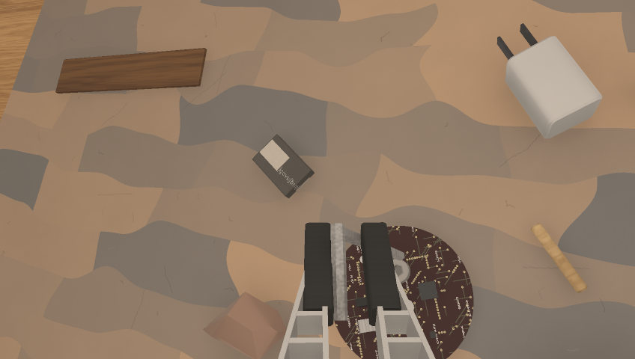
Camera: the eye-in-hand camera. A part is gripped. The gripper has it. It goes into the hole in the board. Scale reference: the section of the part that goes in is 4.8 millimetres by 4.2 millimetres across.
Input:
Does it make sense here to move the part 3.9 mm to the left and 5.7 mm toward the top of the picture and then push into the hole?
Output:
No. That move goes the wrong way. Tilt the part's rear end 6° to the right, pivoting on its tip. Twist it 8° anticlockwise, as seen from its rear end. Shift the part 3.9 mm to the left and 5.7 mm toward the bottom of the picture. Then guide it straight in.
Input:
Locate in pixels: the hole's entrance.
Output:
x=396, y=270
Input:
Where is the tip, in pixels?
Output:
x=400, y=255
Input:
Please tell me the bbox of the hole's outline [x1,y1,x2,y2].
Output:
[391, 265, 401, 275]
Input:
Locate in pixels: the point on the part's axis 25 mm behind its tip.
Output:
x=385, y=250
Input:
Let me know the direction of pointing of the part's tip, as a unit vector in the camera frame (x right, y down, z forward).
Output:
[0.41, 0.24, 0.88]
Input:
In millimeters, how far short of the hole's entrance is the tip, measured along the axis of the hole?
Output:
Can't tell exactly when looking along the axis: roughly 0 to 17 mm. A look from the side would settle it.
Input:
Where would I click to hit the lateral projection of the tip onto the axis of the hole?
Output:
x=392, y=268
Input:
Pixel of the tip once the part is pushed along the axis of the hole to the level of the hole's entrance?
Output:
x=404, y=258
